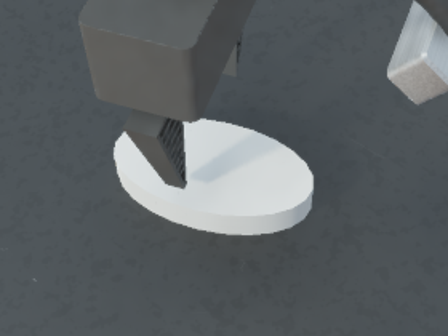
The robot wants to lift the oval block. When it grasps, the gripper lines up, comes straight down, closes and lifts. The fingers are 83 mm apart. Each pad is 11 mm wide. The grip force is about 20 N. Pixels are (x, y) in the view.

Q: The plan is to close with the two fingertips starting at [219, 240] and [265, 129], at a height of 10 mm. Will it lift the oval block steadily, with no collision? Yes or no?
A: Yes
